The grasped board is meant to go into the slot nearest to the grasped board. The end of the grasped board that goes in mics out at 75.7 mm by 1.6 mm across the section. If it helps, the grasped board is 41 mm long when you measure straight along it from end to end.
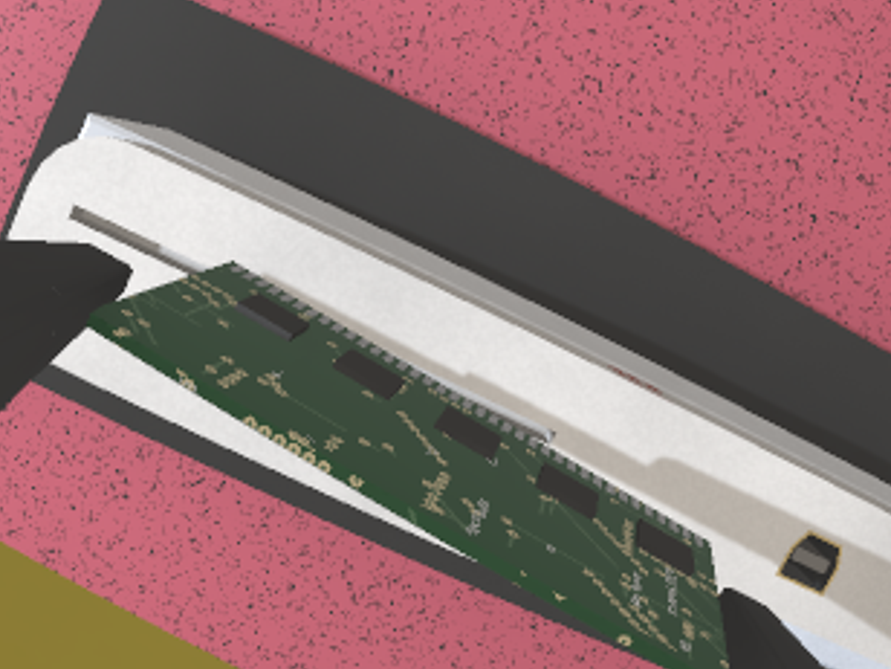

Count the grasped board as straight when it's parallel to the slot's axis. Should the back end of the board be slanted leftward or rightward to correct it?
It should be slanted rightward.
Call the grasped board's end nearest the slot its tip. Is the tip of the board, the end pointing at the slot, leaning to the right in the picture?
Yes
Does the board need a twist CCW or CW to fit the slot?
It needs a 3° twist CCW.
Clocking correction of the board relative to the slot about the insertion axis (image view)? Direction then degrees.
CCW 3 deg
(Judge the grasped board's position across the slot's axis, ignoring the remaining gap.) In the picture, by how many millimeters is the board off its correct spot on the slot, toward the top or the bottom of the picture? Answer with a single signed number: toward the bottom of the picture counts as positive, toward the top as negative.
+10.6 mm
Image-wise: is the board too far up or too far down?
Too far down
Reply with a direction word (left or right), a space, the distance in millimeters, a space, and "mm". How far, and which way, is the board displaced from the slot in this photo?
right 21.8 mm
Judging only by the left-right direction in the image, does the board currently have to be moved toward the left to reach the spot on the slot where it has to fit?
Yes
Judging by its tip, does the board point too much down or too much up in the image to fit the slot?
up
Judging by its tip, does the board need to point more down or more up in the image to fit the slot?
down
